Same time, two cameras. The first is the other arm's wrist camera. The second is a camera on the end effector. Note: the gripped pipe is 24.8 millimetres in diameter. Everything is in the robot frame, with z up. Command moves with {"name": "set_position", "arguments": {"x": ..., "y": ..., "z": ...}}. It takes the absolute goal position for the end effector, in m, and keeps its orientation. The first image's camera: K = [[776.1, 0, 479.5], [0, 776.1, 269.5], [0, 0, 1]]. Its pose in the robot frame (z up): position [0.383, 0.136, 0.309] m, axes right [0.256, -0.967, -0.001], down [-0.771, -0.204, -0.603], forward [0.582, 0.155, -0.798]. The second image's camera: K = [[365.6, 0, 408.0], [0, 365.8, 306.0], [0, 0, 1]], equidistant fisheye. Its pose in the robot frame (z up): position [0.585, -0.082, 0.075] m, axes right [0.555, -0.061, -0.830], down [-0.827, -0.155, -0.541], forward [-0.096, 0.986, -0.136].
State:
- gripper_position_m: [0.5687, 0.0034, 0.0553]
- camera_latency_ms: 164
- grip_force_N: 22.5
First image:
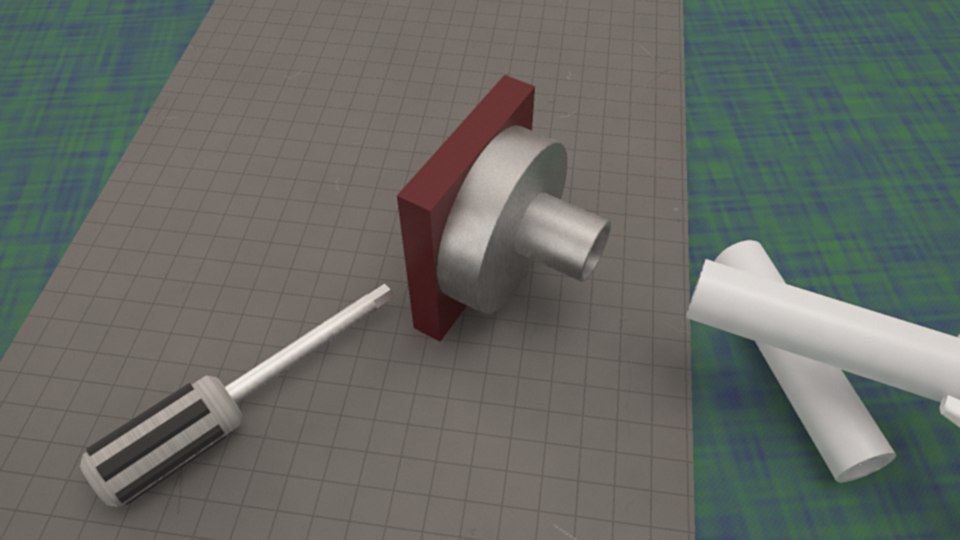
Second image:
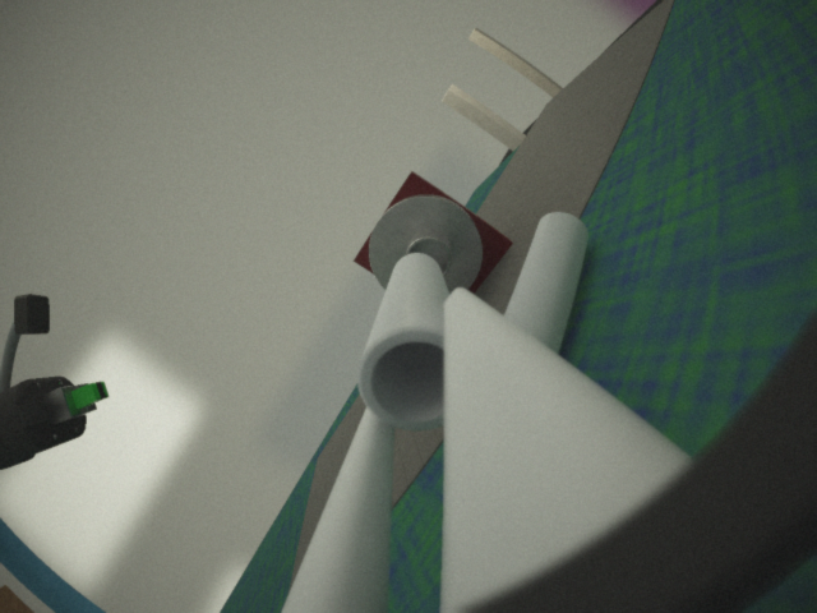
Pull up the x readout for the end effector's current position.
0.5687 m

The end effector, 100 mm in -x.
{"name": "set_position", "arguments": {"x": 0.4687, "y": 0.0034, "z": 0.0553}}
